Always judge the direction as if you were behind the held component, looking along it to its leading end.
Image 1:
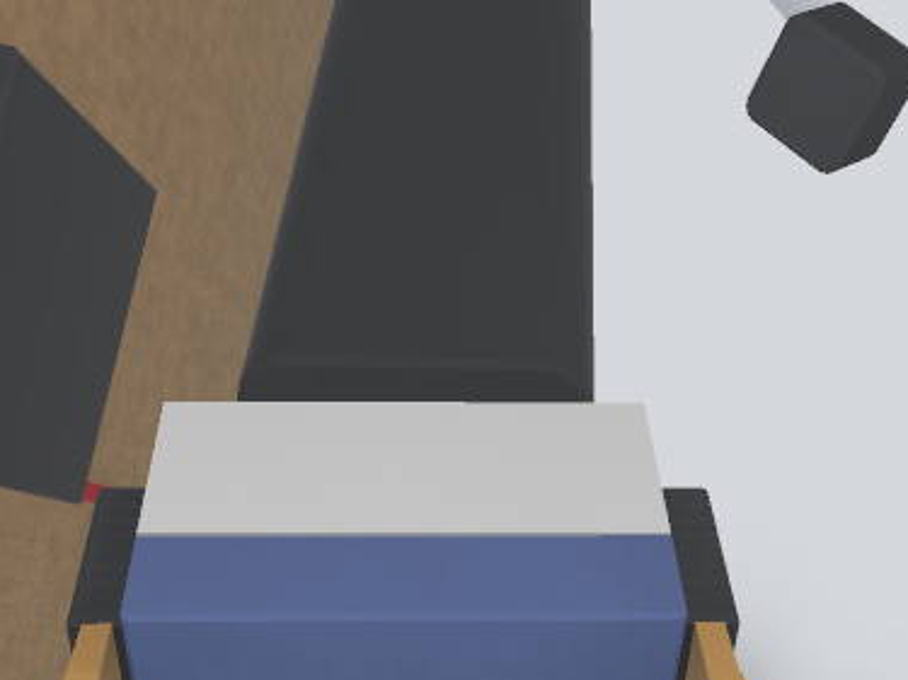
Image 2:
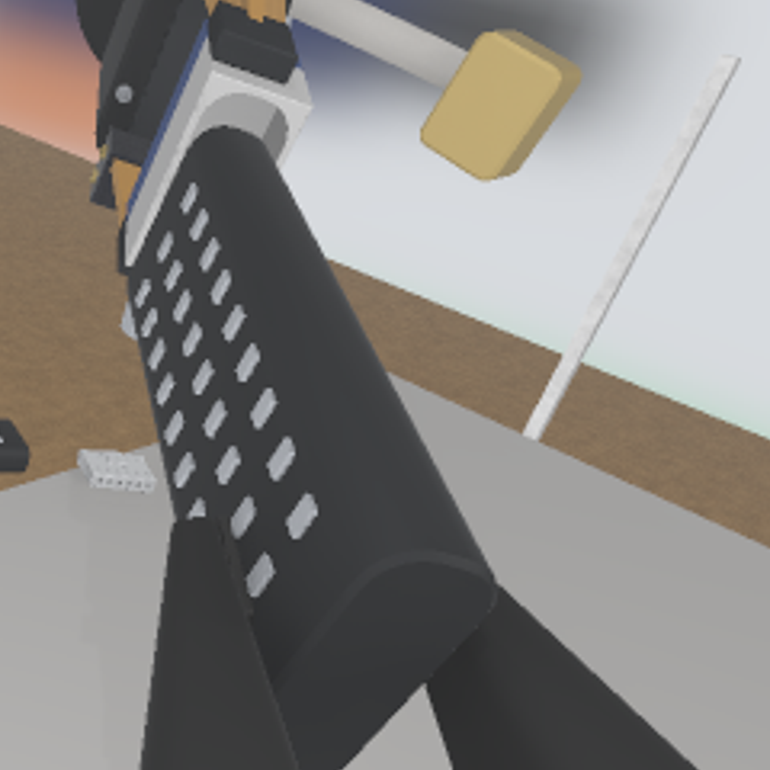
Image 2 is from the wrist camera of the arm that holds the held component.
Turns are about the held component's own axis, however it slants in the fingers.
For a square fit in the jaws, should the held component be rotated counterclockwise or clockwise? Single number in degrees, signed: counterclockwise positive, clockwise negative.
19
